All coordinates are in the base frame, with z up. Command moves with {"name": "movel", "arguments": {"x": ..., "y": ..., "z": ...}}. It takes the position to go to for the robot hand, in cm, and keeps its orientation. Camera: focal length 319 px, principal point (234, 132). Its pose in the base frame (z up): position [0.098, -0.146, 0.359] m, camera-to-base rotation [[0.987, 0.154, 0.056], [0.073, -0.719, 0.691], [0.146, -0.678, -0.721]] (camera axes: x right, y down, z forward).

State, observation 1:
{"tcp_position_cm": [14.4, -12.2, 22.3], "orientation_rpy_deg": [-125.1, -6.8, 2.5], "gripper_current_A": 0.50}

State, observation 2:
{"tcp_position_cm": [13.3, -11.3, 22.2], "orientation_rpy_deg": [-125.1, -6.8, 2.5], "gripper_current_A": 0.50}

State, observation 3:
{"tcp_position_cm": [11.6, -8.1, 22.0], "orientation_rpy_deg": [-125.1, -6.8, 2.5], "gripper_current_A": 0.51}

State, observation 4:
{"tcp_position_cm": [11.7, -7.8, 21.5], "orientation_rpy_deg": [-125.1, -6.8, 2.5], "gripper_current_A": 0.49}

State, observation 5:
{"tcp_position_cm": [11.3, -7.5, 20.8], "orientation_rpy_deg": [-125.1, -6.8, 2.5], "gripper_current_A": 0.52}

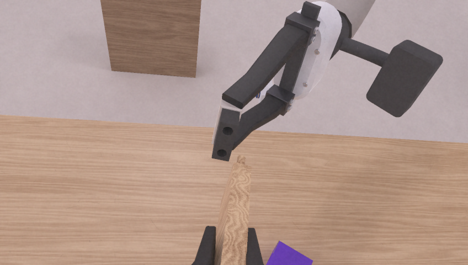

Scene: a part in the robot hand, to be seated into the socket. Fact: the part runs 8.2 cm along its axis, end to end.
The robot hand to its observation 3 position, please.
{"name": "movel", "arguments": {"x": 11.6, "y": -8.1, "z": 22.0}}
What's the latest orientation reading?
[-125.1, -6.8, 2.5]
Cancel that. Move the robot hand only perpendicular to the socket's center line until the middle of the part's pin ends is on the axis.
{"name": "movel", "arguments": {"x": 10.2, "y": -7.2, "z": 22.4}}
